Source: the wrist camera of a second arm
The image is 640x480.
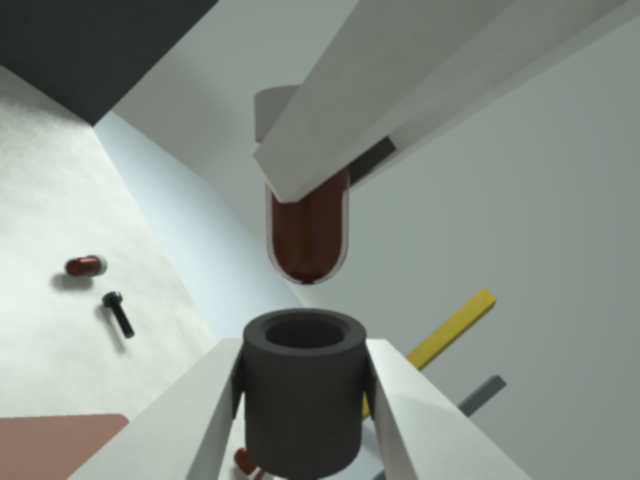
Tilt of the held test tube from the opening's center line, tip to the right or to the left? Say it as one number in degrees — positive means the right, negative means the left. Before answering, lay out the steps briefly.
Tip at (307, 283)
20 mm back along its center line: (307, 215)
If it were straight, that would be at (308, 215)
The difference has a component of 1.4 px to the left
At about 3.5 px/mm, that's 1.4 / 3.5 = 0.4 mm
Its back end leans asin(0.4 / 20) = 1° that way, so its tip points to the right
Final answer: 1
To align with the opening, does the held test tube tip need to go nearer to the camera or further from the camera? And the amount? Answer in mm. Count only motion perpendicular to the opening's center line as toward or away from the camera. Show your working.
Tip at (307, 283), opening at (305, 328)
Gap along the axis ≈ 15.5 mm
Pushed straight in, it lands at (306, 333)
Its miss has a component of 4.8 px nearer to the camera
Scale that way ≈ 1.3 px/mm
Offset = 4.8 / 1.3 = 3.7 mm
Final answer: 3.7 mm further
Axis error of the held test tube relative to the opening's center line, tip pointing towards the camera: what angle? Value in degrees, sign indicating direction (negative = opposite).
2
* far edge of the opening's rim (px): (305, 313)
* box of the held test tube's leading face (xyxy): [299, 281, 315, 285]
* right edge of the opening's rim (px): (344, 328)
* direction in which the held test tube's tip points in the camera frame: [0.00, 0.99, 0.15]
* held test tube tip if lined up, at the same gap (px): (305, 280)
